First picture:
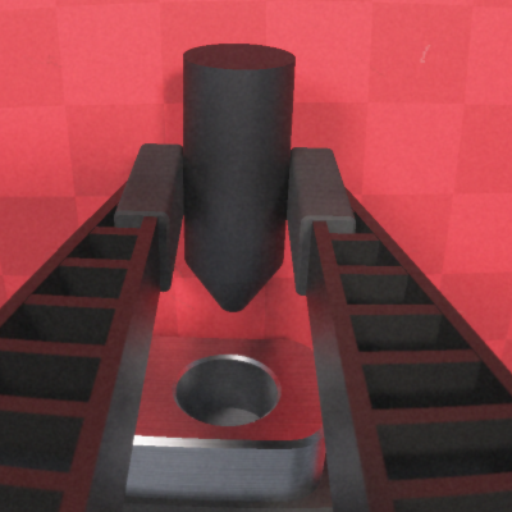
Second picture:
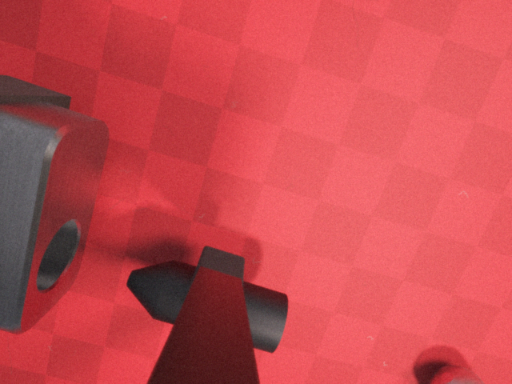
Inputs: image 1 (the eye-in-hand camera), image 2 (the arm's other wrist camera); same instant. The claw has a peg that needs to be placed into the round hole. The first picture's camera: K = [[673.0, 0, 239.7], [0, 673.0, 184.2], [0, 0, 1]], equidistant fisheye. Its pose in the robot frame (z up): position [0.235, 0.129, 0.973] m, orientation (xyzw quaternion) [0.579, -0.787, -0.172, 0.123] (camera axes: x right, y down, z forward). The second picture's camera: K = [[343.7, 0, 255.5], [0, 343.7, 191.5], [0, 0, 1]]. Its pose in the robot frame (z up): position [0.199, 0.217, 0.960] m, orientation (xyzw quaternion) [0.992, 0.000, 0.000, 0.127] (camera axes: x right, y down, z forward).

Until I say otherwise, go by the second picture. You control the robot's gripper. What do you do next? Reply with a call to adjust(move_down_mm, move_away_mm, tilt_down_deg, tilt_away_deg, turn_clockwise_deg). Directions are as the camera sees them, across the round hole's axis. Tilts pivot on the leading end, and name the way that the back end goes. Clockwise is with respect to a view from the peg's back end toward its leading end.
adjust(-0.7, -0.8, 0, 0, 0)
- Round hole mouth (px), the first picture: (226, 388)
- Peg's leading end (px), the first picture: (232, 304)
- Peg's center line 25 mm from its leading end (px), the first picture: (235, 203)
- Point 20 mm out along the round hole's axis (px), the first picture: (227, 322)
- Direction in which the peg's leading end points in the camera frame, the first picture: [-0.03, 0.91, 0.41]
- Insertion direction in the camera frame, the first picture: [-0.02, 0.91, 0.41]
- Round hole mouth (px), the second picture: (60, 255)
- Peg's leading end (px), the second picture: (129, 278)
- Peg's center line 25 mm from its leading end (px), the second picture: (197, 298)
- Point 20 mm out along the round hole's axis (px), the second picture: (117, 272)
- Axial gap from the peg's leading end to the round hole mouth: 24.6 mm
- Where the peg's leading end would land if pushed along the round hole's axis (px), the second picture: (60, 257)
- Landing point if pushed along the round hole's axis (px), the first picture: (231, 387)
